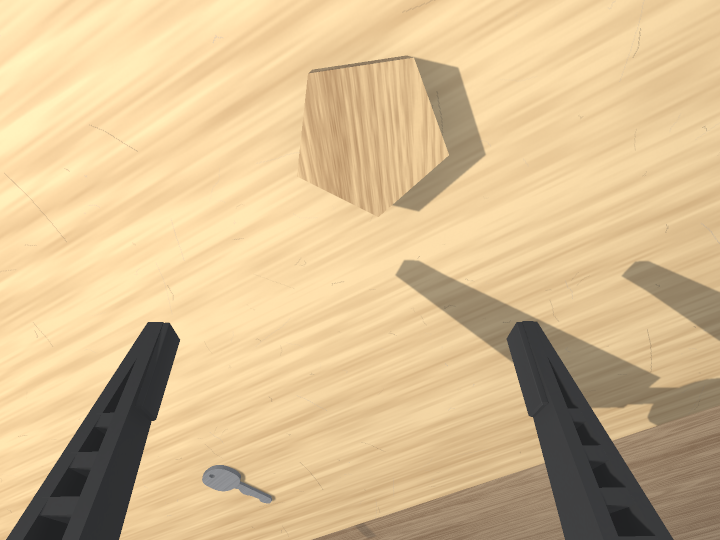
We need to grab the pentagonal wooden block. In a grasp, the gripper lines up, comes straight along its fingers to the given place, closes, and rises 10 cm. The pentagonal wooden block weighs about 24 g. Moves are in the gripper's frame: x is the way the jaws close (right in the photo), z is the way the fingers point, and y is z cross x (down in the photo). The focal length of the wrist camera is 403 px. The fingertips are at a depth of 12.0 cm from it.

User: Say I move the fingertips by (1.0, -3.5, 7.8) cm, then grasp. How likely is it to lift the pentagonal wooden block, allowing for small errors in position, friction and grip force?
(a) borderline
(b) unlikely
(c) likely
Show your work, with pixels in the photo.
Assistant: Open fingertips: (233, 88) and (512, 93)
Their height above the table: 1.4 cm
Way in: clear.
The fingers overlap it by 0.6 cm from their tips.
Width at the pads: 4.5 cm
Once gripped, the pads press on it about 20° from head-on.
Weight: about 24 g
Center of mass: (368, 135)
The pads can hold that.
Answer: c
